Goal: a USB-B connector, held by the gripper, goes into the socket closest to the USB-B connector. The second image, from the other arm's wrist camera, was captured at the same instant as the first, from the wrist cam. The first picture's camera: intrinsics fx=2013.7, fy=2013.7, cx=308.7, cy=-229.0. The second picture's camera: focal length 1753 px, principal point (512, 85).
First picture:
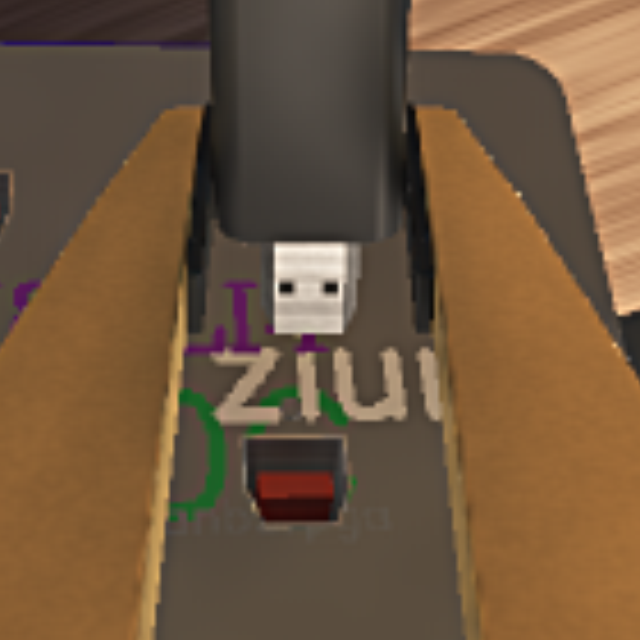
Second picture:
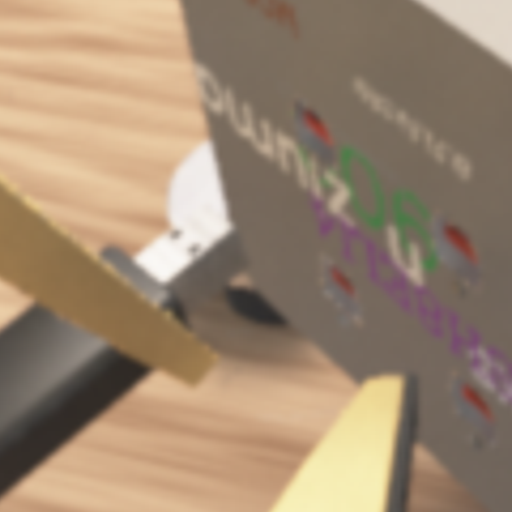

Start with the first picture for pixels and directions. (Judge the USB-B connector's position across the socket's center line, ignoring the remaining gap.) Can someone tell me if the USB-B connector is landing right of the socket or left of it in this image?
It's landing left of it.

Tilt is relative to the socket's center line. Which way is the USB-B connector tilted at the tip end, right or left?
Right

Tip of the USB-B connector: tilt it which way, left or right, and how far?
7.6° to the left

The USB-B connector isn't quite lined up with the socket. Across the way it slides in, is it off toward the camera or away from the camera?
away

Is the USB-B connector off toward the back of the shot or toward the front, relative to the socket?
Toward the back

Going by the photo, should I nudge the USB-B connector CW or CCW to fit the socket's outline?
Nudge it 5.2° CCW.

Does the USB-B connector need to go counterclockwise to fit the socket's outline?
Yes

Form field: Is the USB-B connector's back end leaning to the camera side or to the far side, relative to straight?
The back end leans 4.4° to the far side.

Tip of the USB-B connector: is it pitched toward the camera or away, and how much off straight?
Toward, 4.4°

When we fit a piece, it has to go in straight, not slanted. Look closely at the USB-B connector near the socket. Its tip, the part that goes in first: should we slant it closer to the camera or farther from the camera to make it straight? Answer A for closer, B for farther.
B
